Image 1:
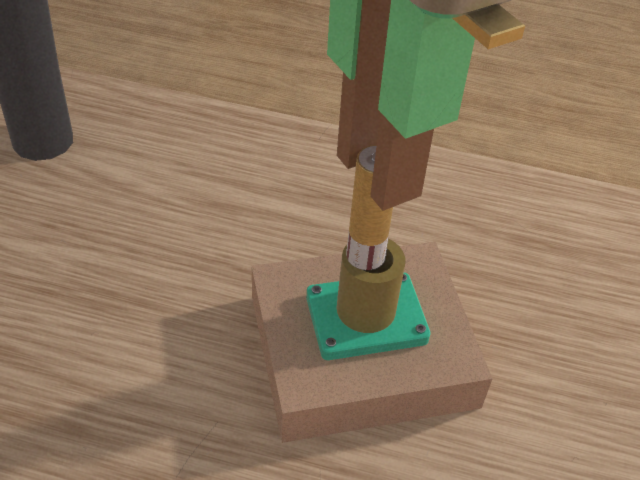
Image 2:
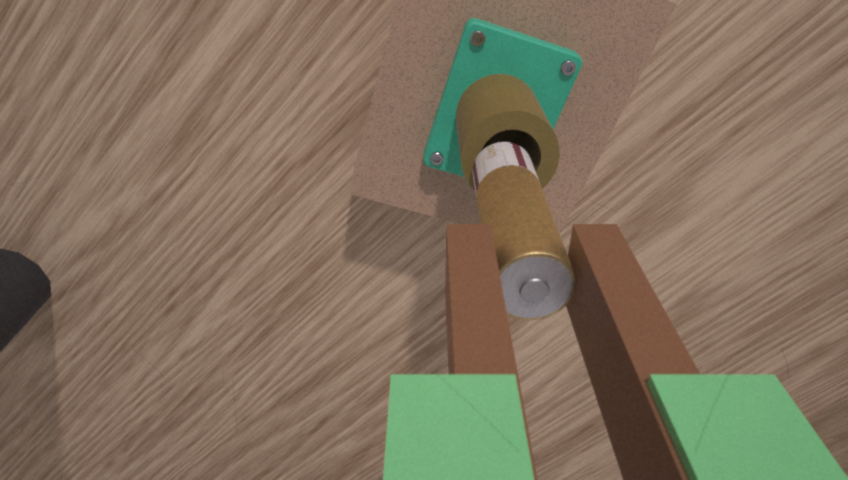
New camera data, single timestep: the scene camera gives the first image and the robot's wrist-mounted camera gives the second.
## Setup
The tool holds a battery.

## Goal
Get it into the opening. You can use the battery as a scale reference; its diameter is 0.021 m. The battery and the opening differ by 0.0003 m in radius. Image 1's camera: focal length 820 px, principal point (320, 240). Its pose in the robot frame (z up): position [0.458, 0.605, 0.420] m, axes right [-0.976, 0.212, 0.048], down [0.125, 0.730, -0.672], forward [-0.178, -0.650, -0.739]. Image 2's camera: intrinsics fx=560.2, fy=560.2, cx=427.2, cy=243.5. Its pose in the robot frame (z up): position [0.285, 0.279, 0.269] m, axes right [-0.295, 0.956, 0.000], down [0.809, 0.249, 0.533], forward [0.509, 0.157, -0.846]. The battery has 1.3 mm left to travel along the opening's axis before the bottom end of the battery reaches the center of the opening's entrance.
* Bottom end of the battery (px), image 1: (365, 255)
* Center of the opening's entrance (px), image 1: (373, 258)
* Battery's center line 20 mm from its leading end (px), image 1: (369, 230)
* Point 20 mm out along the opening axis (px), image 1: (377, 233)
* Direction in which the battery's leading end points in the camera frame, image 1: [-0.05, 0.67, 0.74]
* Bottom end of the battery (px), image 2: (502, 169)
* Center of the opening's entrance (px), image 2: (510, 158)
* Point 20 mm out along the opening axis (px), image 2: (518, 183)
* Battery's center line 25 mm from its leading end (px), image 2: (511, 202)
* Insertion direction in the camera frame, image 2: [0.00, -0.53, 0.85]
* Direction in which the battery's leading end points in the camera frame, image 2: [0.00, -0.53, 0.85]
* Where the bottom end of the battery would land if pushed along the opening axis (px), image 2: (501, 168)
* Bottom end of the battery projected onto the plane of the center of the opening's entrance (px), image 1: (365, 257)
